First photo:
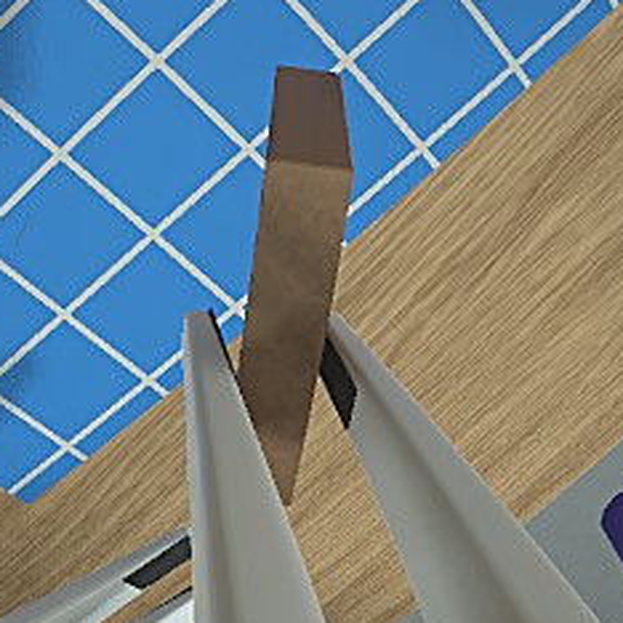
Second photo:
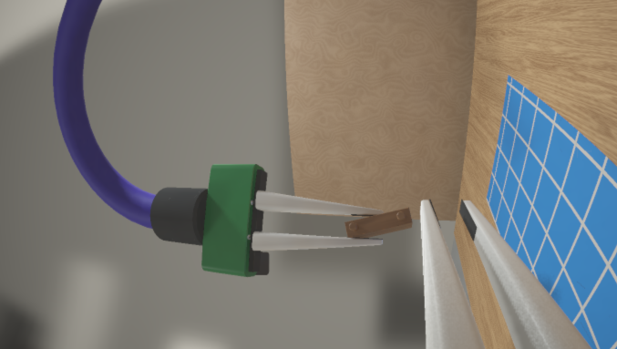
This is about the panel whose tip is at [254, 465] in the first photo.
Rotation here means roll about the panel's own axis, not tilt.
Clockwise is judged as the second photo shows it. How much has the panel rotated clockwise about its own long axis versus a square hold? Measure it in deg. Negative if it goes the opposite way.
-15

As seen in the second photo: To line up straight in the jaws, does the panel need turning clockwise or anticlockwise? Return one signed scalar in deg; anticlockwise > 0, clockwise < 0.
-15
